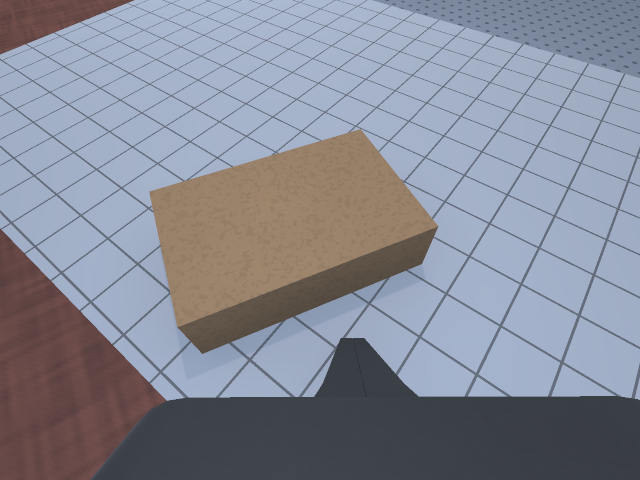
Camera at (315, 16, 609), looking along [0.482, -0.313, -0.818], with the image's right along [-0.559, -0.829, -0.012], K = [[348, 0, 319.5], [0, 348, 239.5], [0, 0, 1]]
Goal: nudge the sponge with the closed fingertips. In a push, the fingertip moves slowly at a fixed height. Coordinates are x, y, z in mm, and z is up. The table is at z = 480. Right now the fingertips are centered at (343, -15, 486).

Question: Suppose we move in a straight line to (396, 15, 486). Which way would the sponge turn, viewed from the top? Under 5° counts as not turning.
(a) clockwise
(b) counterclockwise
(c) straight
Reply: a

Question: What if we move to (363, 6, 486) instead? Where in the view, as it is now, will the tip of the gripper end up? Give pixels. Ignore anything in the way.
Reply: (271, 333)
